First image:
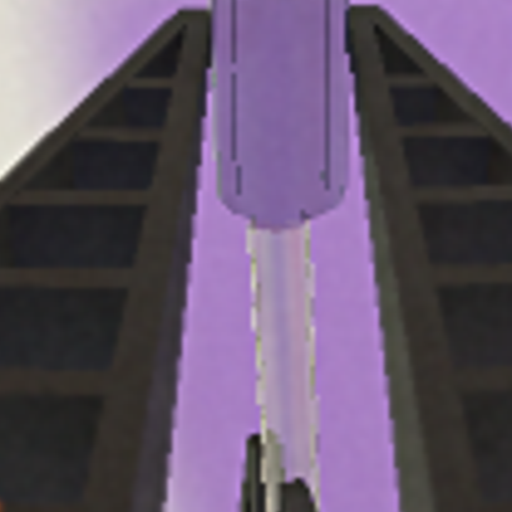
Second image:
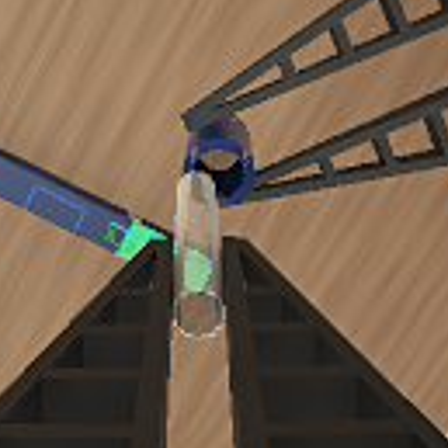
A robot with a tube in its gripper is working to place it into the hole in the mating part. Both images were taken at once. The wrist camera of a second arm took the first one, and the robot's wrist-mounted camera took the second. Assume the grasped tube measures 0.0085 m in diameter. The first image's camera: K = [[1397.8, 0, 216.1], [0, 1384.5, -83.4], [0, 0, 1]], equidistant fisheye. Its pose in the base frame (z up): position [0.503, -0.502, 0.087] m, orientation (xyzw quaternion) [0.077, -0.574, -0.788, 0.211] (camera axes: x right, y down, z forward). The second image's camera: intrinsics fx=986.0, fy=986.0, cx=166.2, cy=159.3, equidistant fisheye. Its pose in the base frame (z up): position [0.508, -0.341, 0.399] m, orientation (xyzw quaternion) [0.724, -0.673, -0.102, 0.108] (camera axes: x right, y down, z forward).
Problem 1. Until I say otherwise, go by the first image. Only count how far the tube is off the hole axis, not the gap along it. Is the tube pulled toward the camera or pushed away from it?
pushed
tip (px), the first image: (278, 216)
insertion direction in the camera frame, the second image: [0.06, -0.22, 0.97]
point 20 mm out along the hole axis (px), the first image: (281, 308)
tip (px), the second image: (196, 189)
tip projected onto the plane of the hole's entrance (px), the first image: (278, 167)
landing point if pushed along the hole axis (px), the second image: (197, 181)
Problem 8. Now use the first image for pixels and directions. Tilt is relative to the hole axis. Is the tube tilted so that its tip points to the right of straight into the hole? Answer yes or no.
no
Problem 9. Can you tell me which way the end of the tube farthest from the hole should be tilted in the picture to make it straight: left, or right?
Left
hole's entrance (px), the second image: (218, 174)
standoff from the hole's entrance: 8 mm
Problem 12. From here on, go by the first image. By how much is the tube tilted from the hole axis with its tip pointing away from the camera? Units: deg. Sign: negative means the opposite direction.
1
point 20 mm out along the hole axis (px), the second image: (217, 196)
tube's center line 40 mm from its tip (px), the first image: (289, 434)
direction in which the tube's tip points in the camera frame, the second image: [0.02, -0.24, 0.97]
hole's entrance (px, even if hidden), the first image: (281, 188)
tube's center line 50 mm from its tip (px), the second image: (197, 266)
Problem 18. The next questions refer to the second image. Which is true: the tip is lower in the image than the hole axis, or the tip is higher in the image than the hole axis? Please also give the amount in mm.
lower, 2 mm
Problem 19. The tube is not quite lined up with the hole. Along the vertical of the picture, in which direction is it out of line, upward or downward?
Downward
